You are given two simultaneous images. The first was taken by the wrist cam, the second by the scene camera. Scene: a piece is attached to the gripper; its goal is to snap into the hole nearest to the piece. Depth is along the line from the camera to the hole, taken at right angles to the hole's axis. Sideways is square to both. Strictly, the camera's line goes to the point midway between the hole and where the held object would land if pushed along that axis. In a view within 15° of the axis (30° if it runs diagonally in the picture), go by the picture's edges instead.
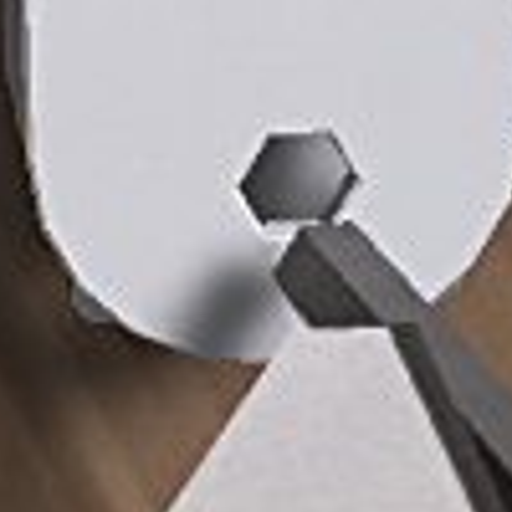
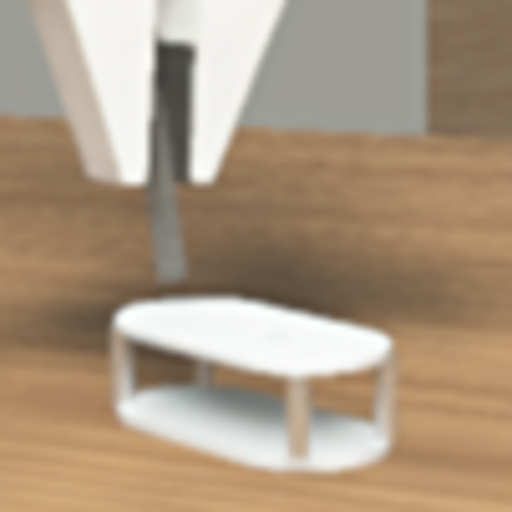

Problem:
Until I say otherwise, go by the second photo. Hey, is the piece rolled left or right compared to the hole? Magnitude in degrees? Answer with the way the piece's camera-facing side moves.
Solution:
0 deg
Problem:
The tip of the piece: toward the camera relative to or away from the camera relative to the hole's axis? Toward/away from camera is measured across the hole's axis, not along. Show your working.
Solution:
The second photo: leading end at (171, 278), hole at (180, 313)
The first photo: leading end at (322, 265), hole at (297, 187)
Let g be the gap along the axis, d the offset away from the second photo's camera, and s the offset to the right in the second photo
s ≈ -1.7 mm
In the second photo it looks 7.7 mm out along the axis: 0.98 g + 0.19 d = 7.7
In the first photo it looks -1.1 mm across the axis (right is positive): -0.9 d - 0.44 s = -1.1
Solving: g = 7.5 mm, d = 2.1 mm
=> away
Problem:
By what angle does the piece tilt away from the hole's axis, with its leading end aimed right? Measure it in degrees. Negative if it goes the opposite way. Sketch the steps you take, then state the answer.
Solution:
Leading end at (171, 278)
30 mm back along its center line: (154, 147)
If it were straight, that would be at (169, 145)
The difference has a component of 15.1 px left
At about 4.54 px/mm, that's 15.1 / 4.54 = 3.3 mm
Its tail end leans asin(3.3 / 30) = 6° that way, so its leading end points right
=> +6
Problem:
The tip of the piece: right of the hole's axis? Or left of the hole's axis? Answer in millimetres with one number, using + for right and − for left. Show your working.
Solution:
Leading end at (171, 278), hole at (180, 313)
Gap along the axis ≈ 7.4 mm
Pushed straight in, it lands at (172, 311)
Its miss has a component of 7.5 px left
Scale that way ≈ 4.5 px/mm
Offset = 7.5 / 4.5 = 1.7 mm
=> -1.7
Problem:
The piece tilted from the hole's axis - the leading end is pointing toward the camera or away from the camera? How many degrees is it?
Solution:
4 deg away
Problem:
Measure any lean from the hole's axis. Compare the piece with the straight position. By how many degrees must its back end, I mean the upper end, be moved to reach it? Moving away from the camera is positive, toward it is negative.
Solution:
+4°
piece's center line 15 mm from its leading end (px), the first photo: (409, 367)
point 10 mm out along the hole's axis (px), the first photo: (329, 244)
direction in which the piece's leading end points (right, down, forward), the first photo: [-0.22, -0.44, 0.87]
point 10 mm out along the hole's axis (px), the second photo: (179, 268)
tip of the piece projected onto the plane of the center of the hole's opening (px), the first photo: (299, 222)
